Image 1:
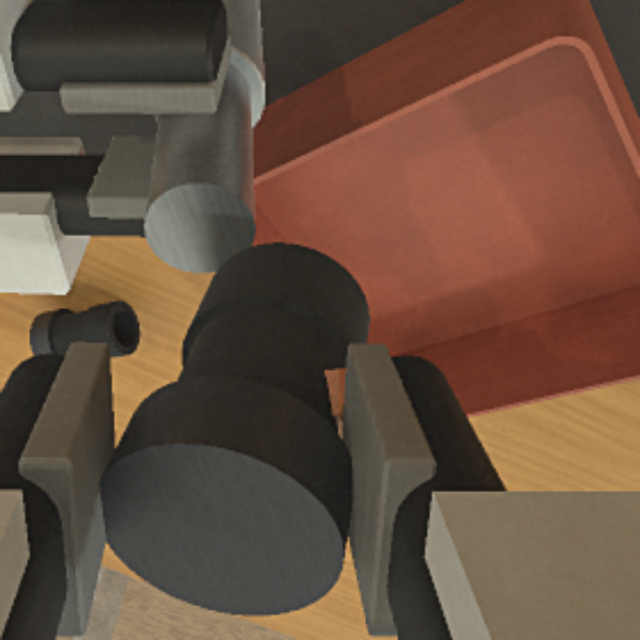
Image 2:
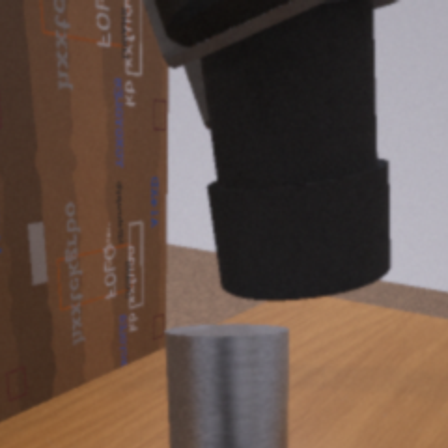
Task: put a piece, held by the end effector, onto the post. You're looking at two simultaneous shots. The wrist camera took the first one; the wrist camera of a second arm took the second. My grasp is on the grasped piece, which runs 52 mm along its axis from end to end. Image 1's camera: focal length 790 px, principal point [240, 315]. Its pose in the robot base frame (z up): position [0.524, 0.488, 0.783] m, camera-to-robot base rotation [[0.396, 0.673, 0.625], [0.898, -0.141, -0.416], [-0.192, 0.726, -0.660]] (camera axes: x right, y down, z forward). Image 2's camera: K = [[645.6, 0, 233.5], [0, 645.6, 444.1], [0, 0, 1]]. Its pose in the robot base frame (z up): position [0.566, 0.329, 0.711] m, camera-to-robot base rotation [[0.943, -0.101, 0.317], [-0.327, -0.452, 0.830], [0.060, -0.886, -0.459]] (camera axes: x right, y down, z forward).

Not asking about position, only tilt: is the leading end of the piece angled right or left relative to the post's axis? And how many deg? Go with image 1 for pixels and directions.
Right, 14°

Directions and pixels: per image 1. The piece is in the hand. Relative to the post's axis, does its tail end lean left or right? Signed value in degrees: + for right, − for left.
-14

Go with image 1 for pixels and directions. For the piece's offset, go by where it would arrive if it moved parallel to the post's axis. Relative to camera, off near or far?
Far

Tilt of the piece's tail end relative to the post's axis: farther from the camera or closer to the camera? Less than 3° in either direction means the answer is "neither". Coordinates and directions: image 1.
Closer

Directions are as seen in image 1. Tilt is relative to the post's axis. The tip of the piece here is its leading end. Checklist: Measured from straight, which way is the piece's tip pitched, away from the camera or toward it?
The tip is pitched 6° away from the camera.

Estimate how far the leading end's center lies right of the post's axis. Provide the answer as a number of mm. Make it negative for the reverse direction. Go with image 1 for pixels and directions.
15.6

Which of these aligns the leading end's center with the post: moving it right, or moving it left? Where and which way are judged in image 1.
Left
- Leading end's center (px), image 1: [287, 313]
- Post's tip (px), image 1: [200, 230]
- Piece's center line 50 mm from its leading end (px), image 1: [218, 527]
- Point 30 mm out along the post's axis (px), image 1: [194, 348]
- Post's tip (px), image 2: [227, 329]
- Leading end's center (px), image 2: [304, 274]
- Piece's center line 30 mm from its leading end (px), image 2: [289, 85]
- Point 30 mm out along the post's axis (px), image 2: [223, 125]
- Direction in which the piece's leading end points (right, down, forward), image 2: [0.13, 0.87, 0.48]
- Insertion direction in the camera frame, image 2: [0.01, 0.96, 0.27]
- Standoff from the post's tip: 8.1 mm
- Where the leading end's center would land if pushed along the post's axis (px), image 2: [303, 320]
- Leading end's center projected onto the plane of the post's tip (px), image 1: [285, 284]
